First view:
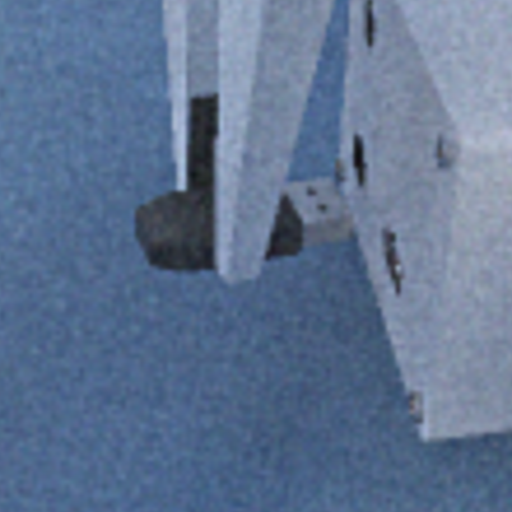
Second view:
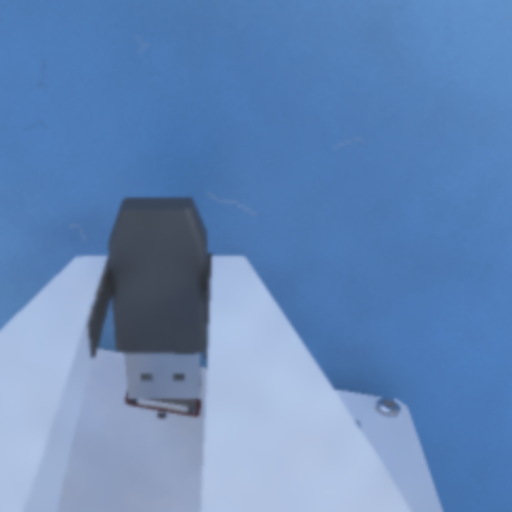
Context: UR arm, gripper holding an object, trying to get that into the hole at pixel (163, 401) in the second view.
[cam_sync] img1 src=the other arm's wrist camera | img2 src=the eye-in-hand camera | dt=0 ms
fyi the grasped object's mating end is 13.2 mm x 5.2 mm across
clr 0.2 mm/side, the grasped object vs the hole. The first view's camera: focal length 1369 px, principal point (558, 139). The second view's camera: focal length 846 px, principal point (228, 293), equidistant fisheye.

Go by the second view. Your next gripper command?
Swing the object's rear end 11° to the right and 3° further from the camera, pivoting on its tip. Shift the object 14.1 mm further from the camera. Then guide it straight in.
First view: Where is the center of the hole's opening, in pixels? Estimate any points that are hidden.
(392, 260)
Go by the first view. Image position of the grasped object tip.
(341, 207)
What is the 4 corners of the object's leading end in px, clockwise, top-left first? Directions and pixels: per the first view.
(329, 177), (355, 215), (352, 238), (327, 199)
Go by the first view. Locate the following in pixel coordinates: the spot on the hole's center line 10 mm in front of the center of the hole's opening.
(342, 264)
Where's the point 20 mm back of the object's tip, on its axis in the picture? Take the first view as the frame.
(237, 223)
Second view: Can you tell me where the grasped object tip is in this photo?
(164, 391)
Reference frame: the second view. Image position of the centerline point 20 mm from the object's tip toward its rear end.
(160, 295)
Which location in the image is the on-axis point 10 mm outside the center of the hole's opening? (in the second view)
(171, 359)
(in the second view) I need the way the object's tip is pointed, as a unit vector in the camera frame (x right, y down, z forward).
[0.00, 0.89, 0.46]
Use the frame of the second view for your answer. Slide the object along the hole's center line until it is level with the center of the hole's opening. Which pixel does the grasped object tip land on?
(155, 440)
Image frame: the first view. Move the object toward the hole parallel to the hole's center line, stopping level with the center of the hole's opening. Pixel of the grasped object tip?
(398, 203)
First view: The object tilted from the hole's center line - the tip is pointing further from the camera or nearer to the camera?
further
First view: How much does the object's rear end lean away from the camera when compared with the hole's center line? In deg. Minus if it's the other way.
-11
